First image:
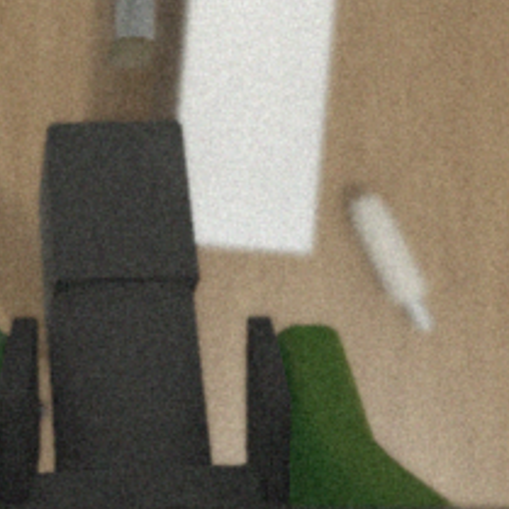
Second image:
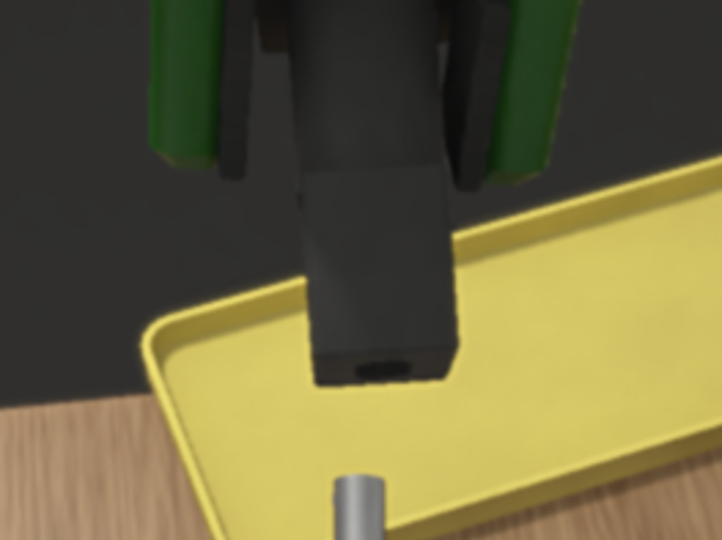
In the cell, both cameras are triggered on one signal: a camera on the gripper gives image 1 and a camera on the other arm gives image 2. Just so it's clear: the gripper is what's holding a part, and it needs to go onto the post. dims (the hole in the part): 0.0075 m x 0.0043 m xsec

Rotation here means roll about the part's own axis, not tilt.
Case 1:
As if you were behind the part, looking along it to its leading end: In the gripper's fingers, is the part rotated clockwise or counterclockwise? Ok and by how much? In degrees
7° clockwise

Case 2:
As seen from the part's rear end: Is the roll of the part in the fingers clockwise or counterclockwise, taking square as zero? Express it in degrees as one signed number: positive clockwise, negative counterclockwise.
7

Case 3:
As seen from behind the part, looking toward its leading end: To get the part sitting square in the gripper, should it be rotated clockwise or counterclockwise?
Counterclockwise
